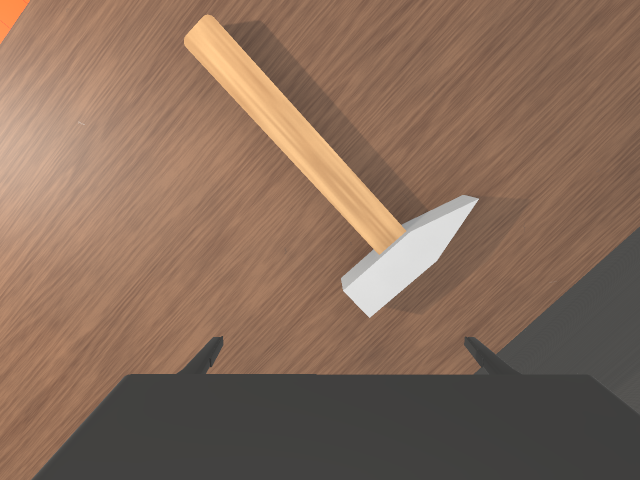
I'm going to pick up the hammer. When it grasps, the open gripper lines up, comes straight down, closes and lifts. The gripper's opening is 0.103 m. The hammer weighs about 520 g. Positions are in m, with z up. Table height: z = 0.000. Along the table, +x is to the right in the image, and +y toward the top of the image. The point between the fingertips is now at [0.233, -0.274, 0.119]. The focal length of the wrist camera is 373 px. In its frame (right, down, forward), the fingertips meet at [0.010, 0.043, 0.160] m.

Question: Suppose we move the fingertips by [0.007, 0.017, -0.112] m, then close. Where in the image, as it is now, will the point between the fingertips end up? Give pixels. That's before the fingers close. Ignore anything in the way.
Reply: [344, 243]

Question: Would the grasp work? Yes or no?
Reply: No
